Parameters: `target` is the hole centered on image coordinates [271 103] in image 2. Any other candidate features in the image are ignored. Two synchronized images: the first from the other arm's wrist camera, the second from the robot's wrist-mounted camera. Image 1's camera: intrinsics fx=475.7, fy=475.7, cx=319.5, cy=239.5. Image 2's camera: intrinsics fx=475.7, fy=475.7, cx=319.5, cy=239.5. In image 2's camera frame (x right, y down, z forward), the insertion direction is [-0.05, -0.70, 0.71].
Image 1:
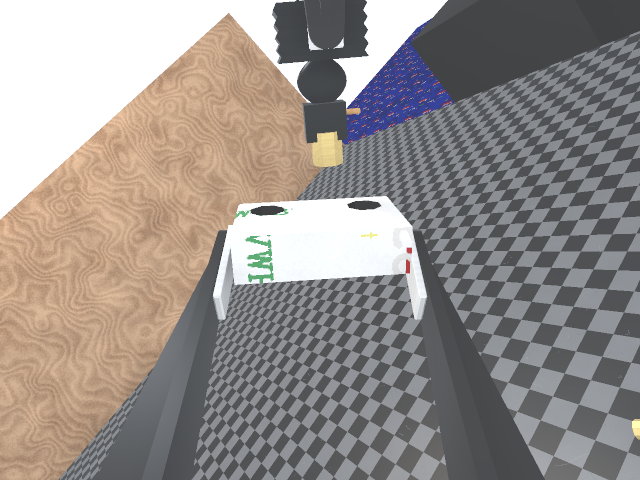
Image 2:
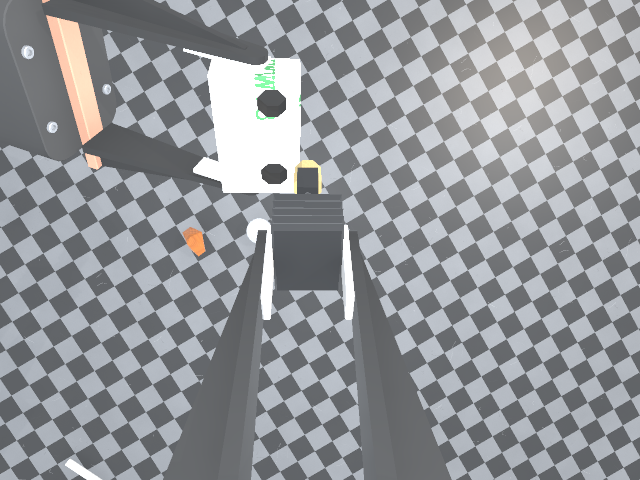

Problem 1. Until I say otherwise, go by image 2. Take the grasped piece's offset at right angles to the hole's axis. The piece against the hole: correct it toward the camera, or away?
toward the camera

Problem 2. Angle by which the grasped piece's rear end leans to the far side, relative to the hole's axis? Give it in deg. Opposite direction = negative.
-3

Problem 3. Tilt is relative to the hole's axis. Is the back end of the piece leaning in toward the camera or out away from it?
toward

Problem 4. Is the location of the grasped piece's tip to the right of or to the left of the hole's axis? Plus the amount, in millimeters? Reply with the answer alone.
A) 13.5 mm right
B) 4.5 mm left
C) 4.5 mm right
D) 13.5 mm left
A

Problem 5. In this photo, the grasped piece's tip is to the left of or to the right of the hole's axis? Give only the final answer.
right

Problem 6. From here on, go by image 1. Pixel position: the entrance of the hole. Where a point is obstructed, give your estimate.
[267, 210]

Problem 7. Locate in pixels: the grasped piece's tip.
[328, 163]

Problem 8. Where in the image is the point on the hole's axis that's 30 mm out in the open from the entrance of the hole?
[260, 118]

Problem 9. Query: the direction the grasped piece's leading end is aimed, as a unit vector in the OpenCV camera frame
[0.08, 0.92, 0.38]

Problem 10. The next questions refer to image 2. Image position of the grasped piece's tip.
[307, 170]

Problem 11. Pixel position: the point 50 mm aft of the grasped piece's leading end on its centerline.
[307, 258]

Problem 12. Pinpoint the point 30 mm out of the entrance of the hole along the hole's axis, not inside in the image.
[269, 148]

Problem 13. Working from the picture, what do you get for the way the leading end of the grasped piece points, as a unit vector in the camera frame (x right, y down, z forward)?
[-0.02, -0.66, 0.75]

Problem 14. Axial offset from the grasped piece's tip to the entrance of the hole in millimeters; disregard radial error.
12.2 mm

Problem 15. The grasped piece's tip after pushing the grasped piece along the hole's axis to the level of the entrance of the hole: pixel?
[306, 153]

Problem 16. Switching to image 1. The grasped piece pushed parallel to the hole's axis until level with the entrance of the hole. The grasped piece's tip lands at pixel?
[328, 196]

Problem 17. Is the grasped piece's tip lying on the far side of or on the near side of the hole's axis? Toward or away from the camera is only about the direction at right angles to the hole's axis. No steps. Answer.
far side

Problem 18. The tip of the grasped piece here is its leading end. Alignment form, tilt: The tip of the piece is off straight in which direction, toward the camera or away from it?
The tip is off straight by 2° away from the camera.

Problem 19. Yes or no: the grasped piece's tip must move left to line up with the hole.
yes

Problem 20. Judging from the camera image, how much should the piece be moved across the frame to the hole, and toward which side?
21.8 mm toward the left
